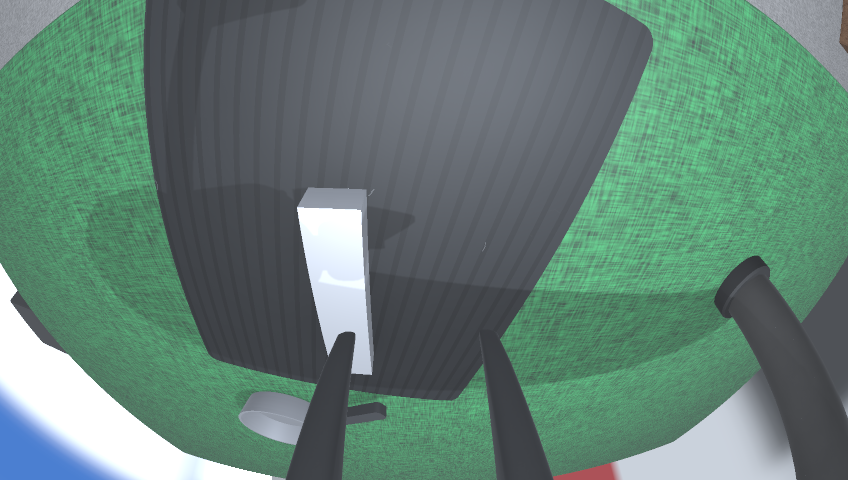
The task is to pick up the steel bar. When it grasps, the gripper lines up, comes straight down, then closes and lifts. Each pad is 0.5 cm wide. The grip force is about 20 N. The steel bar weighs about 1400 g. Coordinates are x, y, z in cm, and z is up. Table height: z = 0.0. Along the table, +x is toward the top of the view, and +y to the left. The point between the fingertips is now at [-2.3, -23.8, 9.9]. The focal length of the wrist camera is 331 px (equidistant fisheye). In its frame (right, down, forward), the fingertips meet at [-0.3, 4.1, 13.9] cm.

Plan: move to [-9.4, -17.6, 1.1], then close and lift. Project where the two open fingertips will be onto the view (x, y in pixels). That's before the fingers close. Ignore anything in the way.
[306, 298] and [372, 298]

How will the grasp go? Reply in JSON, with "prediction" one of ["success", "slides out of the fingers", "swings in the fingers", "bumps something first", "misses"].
{"prediction": "success"}

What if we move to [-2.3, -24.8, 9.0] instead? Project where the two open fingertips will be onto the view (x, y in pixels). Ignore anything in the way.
[378, 320] and [496, 317]

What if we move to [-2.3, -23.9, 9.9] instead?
[356, 334] and [480, 332]

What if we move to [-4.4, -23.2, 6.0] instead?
[358, 301] and [454, 299]

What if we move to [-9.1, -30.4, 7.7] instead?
[479, 368] and [557, 361]
